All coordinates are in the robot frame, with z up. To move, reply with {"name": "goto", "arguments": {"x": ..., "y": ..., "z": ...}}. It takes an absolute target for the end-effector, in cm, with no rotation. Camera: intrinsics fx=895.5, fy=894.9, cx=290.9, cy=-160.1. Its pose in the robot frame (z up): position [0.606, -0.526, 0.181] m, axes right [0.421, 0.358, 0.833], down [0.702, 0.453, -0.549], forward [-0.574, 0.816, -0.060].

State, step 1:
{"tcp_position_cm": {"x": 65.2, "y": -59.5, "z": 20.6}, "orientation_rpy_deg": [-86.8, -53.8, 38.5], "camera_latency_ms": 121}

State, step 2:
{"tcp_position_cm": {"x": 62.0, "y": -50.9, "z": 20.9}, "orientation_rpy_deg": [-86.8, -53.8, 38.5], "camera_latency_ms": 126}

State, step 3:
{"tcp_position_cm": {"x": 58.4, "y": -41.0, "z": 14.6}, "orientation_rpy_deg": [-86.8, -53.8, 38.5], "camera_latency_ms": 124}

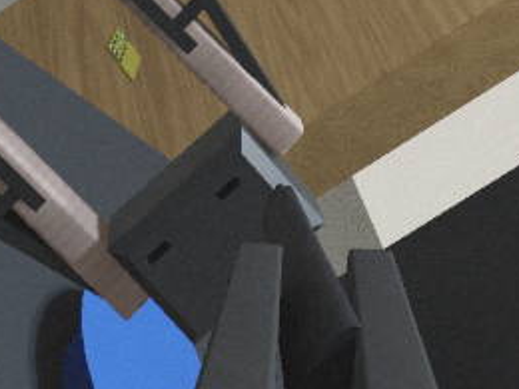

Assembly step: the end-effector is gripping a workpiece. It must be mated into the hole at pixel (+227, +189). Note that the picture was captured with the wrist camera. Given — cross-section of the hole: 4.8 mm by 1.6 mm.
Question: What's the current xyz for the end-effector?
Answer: {"x": 58.4, "y": -41.0, "z": 14.6}
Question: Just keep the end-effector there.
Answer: {"name": "goto", "arguments": {"x": 58.4, "y": -41.0, "z": 14.6}}
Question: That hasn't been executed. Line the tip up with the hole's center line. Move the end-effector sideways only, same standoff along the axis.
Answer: {"name": "goto", "arguments": {"x": 58.3, "y": -41.2, "z": 13.9}}
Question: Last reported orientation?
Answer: [-86.8, -53.8, 38.5]
